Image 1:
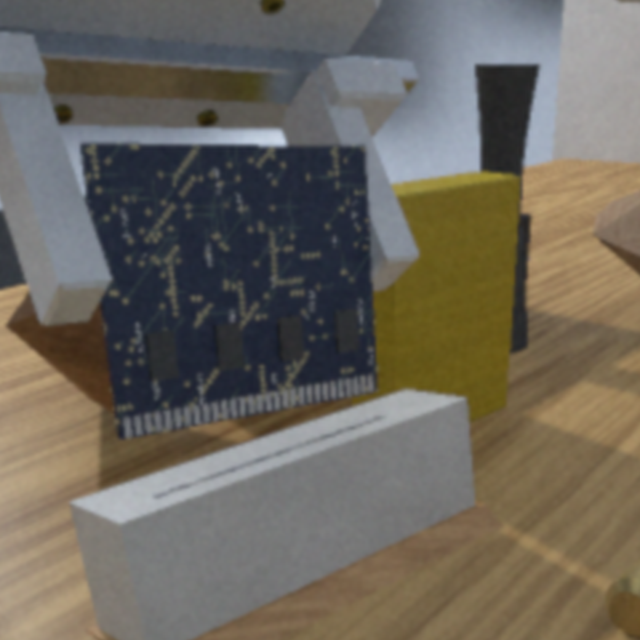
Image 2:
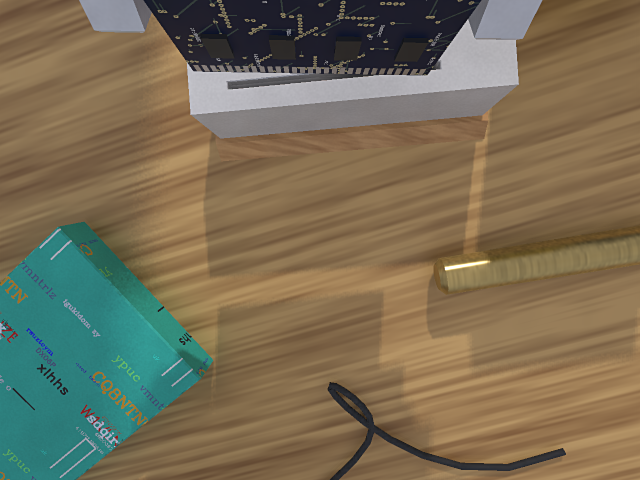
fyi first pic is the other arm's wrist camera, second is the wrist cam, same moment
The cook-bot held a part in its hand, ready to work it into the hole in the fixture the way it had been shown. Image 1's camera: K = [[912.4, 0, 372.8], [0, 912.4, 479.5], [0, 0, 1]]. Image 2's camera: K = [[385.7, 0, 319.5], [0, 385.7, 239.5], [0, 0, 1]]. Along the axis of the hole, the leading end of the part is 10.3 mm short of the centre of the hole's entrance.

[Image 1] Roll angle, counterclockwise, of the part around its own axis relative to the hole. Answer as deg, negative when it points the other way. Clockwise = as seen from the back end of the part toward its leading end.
-5
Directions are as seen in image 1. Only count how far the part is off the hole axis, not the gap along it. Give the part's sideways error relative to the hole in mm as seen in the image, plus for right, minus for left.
-3 mm
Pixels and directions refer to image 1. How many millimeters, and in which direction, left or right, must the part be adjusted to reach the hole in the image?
3 mm, right
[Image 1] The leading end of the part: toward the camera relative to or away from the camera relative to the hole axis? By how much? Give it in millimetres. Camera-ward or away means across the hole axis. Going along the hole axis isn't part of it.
5 mm toward
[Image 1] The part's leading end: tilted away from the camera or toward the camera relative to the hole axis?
toward
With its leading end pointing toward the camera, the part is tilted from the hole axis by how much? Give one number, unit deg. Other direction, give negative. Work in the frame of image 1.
3
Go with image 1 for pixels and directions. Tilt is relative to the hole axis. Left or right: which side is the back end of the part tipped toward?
Right
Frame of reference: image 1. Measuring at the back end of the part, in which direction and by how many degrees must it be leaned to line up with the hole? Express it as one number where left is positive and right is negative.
+4°
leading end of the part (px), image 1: [259, 413]
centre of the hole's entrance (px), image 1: [280, 452]
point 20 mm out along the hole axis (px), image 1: [266, 359]
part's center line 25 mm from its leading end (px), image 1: [248, 287]
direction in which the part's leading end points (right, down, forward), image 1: [0.05, 0.96, 0.27]
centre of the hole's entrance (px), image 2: [332, 75]
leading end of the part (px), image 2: [311, 70]
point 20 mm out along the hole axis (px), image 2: [330, 39]
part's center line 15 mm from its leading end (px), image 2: [311, 40]
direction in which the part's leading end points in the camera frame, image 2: [-0.03, -0.01, 1.00]
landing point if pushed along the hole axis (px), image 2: [314, 86]
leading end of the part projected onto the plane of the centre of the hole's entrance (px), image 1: [267, 461]
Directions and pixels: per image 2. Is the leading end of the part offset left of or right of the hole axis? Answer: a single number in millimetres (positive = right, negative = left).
-5
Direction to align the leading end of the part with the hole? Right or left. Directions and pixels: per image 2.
right
